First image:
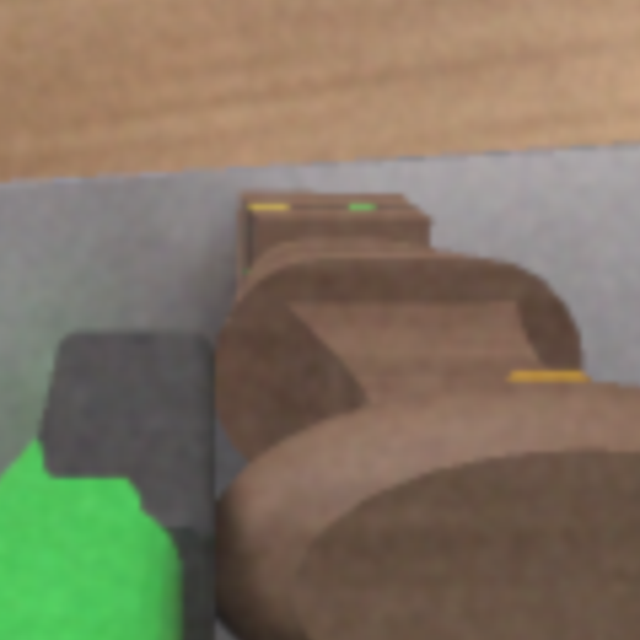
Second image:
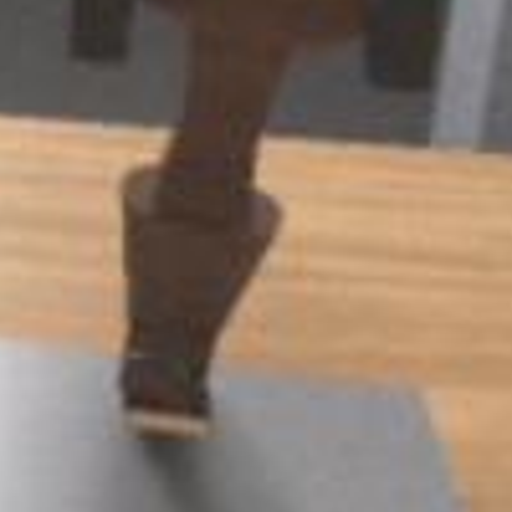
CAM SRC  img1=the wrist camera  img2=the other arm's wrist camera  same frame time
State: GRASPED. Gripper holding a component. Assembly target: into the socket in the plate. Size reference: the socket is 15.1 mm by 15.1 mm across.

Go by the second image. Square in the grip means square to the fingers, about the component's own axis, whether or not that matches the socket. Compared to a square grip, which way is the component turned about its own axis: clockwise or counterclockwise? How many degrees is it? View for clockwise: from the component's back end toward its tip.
1 deg clockwise
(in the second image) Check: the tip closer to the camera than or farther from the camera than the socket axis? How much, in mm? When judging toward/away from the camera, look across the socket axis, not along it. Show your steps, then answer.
Tip at [160, 373], socket at [168, 406]
Gap along the axis ≈ 1.9 mm
Pushed straight in, it lands at [159, 383]
Its miss has a component of 21.3 px farther from the camera
Scale that way ≈ 2.87 px/mm
Offset = 21.3 / 2.87 = 7.4 mm
So: 7.4 mm farther
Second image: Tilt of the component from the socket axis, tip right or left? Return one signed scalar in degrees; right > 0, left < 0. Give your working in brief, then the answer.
Tip at [160, 373]
50 mm back along its center line: [216, 135]
If it were straight, that would be at [192, 111]
The difference has a component of 26.8 px right
At about 6.08 px/mm, that's 26.8 / 6.08 = 4.4 mm
Its back end leans asin(4.4 / 50) = 5° that way, so its tip points left
So: -5
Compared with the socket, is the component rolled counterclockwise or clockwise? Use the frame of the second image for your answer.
clockwise
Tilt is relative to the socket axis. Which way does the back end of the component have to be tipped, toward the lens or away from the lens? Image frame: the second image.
Away from the lens
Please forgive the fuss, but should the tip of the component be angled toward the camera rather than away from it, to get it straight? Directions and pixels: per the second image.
Yes
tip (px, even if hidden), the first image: [315, 271]
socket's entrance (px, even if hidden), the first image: [334, 352]
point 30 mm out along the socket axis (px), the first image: [370, 383]
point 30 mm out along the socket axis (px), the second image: [188, 248]
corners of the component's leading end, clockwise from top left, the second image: [125, 341], [201, 358], [198, 408], [118, 389]
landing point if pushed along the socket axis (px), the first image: [314, 270]
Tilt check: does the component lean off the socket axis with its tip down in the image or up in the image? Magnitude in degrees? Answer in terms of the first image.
9 deg up
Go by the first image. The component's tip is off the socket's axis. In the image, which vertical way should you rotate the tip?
Down
